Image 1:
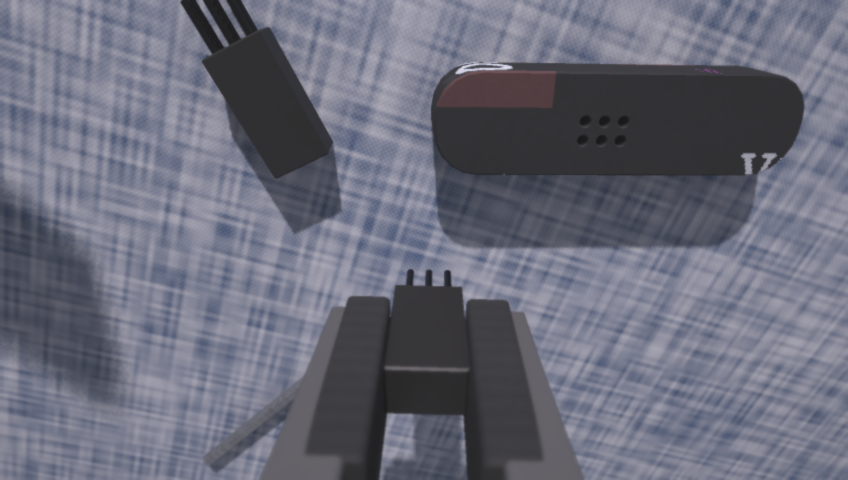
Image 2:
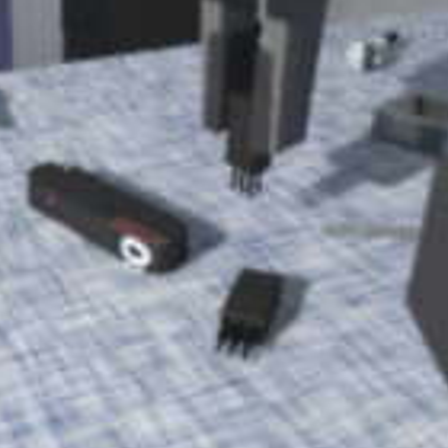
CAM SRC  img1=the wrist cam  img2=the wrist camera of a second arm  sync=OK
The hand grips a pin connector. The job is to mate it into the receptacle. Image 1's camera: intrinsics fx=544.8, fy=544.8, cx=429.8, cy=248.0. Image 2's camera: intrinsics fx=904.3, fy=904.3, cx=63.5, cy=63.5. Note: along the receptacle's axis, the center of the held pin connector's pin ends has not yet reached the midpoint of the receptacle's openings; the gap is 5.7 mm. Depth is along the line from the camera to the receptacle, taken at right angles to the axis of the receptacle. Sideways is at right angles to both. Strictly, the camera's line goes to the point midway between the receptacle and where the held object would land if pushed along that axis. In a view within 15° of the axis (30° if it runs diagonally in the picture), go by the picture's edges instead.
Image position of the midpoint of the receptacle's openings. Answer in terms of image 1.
(603, 131)
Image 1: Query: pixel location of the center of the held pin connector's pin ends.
(428, 280)
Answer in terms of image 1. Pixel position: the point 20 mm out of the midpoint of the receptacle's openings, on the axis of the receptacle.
(648, 164)
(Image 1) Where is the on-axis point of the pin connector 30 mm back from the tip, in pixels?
(426, 379)
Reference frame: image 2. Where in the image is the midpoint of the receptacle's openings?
(111, 200)
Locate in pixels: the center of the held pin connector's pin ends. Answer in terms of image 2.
(245, 192)
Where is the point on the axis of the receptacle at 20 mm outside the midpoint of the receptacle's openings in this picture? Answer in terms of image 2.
(111, 143)
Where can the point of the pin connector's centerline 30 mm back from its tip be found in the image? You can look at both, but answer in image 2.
(252, 104)
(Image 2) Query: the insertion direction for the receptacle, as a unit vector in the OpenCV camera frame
[0.02, 0.95, 0.32]
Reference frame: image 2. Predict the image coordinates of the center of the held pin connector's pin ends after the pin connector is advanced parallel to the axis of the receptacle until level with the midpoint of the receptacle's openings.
(244, 208)
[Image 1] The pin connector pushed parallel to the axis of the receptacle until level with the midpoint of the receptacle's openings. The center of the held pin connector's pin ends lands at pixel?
(427, 266)
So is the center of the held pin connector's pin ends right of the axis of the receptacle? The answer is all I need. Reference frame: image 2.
Yes
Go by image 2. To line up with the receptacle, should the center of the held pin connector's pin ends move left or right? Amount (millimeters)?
Left, 41.7 mm
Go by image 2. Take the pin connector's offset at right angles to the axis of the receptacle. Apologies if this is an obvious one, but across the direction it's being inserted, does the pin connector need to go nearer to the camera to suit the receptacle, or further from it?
further
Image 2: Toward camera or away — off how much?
1.8 mm toward the camera.
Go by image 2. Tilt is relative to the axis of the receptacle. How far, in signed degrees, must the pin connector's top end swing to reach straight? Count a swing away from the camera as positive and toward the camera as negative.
+4°
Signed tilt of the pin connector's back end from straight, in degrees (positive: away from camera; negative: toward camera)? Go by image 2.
-4°
